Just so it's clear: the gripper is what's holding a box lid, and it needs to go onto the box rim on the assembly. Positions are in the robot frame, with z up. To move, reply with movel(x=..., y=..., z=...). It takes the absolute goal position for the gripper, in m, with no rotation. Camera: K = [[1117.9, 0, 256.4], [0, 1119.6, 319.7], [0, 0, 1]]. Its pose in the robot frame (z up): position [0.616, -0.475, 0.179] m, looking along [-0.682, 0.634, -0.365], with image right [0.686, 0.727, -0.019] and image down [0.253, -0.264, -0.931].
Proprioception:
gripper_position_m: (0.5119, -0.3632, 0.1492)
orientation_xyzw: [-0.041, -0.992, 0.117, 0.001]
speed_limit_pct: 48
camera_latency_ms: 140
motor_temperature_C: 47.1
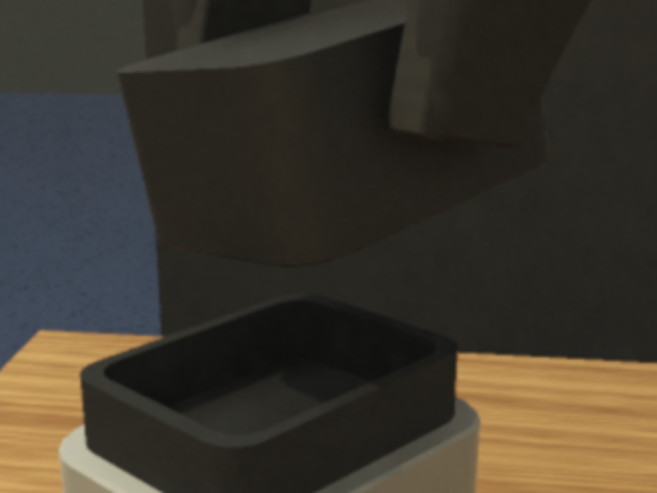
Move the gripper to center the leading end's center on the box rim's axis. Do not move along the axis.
movel(x=0.5122, y=-0.3796, z=0.1492)
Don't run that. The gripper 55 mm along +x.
movel(x=0.5669, y=-0.3632, z=0.1492)
